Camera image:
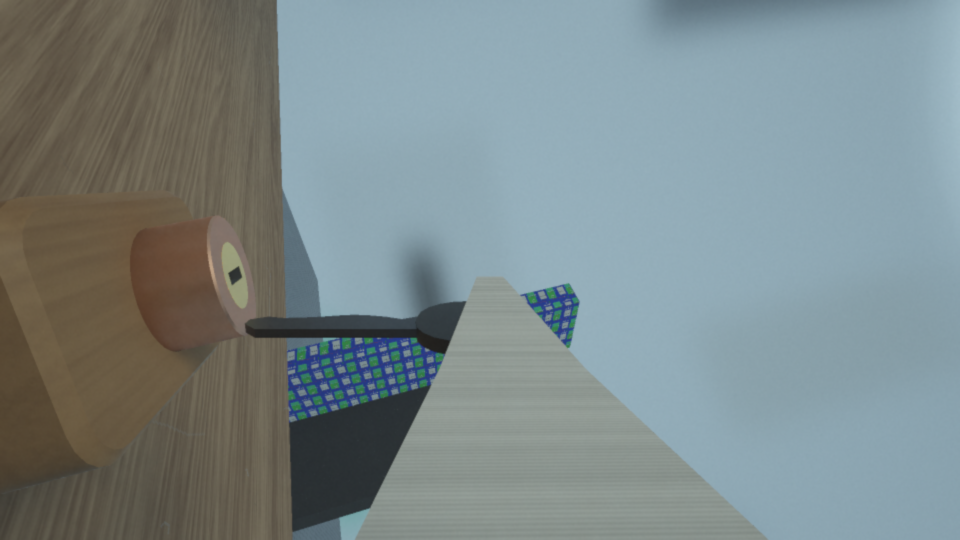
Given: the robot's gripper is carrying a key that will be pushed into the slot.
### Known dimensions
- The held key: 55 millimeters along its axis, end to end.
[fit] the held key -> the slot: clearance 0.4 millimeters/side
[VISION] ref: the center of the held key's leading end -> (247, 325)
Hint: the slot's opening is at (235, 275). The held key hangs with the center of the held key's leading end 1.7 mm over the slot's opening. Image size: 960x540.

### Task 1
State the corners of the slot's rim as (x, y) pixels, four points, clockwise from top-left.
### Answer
(227, 273), (238, 265), (242, 277), (231, 285)
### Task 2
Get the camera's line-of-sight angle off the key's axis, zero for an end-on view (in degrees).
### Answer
66
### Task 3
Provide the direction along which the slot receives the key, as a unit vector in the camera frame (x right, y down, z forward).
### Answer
[-0.96, 0.22, -0.19]
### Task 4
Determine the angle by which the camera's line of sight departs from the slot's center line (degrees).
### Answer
75
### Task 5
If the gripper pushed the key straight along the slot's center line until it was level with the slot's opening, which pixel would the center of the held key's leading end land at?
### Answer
(238, 327)
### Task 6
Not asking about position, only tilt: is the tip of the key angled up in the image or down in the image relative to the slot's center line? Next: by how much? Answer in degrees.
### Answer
12° up
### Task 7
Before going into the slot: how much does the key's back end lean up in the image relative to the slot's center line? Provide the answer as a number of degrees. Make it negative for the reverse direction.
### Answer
-12
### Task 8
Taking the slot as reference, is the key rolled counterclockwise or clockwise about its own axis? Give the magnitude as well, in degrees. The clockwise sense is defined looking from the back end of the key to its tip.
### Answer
3° counterclockwise
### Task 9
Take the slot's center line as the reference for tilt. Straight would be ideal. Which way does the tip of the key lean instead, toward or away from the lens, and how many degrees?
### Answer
Away from the lens, 10°
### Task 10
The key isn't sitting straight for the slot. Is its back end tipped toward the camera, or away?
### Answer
Toward
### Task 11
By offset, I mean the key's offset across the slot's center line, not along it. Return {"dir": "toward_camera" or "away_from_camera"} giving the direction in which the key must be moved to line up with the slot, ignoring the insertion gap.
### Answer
{"dir": "away_from_camera"}
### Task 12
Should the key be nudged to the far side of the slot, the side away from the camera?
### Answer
Yes
